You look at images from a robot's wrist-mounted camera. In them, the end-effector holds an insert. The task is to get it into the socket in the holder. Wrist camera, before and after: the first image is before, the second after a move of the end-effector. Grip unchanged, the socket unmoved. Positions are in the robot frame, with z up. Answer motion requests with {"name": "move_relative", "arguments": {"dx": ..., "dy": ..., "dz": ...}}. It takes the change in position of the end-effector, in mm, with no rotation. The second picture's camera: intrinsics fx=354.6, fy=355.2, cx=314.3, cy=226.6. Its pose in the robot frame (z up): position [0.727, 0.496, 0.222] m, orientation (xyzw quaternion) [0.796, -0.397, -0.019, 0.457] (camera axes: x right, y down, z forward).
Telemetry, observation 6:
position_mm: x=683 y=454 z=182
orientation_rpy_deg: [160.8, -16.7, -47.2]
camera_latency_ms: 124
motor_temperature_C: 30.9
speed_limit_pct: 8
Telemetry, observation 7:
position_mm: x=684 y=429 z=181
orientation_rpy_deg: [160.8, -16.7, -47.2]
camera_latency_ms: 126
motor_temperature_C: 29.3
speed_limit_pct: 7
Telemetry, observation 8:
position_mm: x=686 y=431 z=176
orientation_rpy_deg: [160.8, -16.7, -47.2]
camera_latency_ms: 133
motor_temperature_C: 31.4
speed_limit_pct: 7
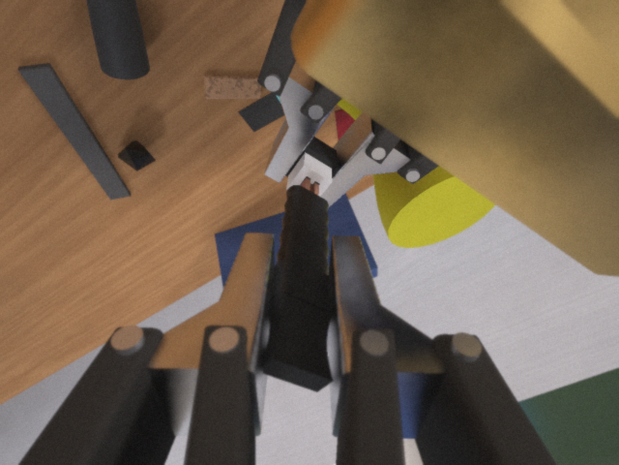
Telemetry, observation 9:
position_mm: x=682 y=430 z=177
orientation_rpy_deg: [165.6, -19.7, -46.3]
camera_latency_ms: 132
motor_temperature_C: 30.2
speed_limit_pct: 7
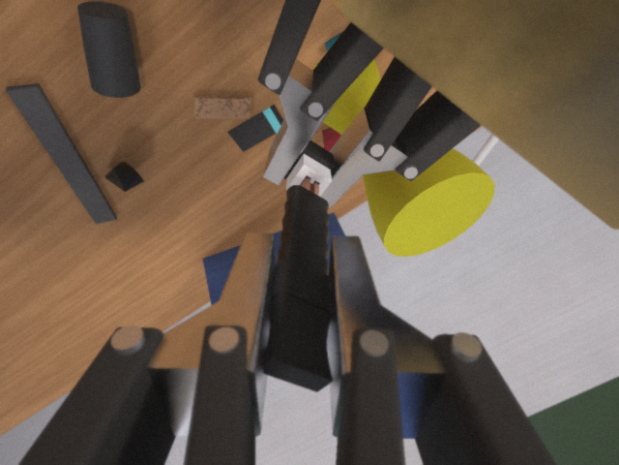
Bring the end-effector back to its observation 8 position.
{"name": "move_relative", "arguments": {"dx": 4, "dy": 1, "dz": -1}}
